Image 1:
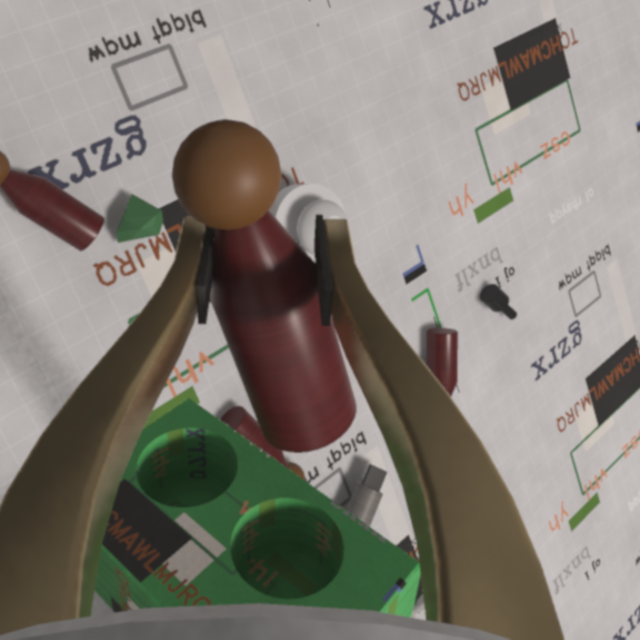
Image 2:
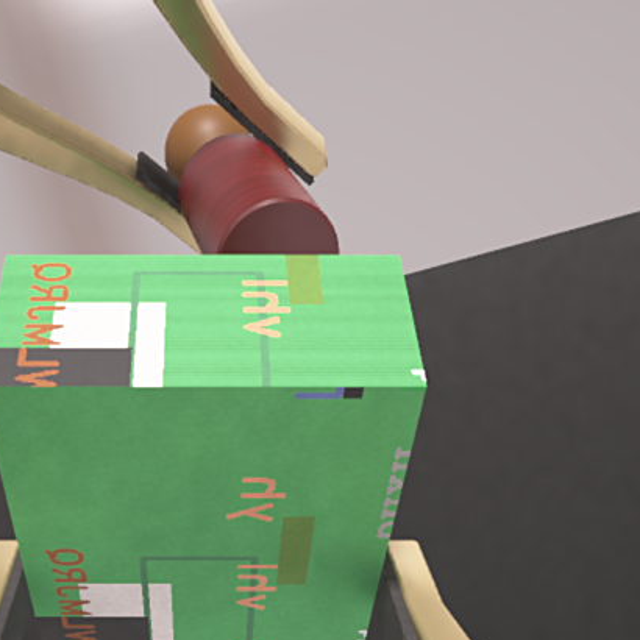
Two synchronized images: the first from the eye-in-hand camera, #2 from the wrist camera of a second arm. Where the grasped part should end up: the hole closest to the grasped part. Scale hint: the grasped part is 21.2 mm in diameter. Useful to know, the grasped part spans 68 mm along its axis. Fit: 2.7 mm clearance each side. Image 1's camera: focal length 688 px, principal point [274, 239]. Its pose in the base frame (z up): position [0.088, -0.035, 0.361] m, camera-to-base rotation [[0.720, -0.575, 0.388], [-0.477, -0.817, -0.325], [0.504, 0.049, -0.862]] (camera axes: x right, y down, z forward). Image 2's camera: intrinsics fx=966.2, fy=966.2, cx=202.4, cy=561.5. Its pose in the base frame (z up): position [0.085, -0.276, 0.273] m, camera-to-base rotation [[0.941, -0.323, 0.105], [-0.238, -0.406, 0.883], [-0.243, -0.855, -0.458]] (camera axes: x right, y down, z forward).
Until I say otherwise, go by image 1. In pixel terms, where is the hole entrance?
[287, 545]
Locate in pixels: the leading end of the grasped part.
[308, 415]
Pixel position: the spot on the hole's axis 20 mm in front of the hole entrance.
[290, 485]
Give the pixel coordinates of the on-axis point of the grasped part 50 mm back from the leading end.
[241, 216]
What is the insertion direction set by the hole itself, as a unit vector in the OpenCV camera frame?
[-0.02, 0.87, 0.50]
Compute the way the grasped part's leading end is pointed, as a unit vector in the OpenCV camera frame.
[0.27, 0.84, 0.48]
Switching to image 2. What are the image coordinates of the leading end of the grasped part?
[278, 263]
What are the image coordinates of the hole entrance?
[245, 408]
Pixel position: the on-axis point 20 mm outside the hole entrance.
[241, 318]
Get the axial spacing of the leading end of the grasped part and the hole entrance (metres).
0.036 m
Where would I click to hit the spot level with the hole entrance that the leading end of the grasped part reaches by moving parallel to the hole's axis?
[290, 413]
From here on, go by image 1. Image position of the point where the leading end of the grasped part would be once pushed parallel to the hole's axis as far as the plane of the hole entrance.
[301, 525]
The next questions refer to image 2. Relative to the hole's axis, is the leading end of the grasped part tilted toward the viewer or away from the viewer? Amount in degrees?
Toward, 12°
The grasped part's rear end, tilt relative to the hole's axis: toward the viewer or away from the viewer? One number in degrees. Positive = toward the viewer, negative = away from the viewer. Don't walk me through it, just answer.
-12
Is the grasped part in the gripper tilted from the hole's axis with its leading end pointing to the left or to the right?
Right
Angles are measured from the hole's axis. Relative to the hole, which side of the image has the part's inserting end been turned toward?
Right
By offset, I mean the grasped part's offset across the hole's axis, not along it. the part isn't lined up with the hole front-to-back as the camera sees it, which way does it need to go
forward, toward the camera
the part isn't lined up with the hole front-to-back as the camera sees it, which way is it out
back, away from the camera
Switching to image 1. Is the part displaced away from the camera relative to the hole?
Yes
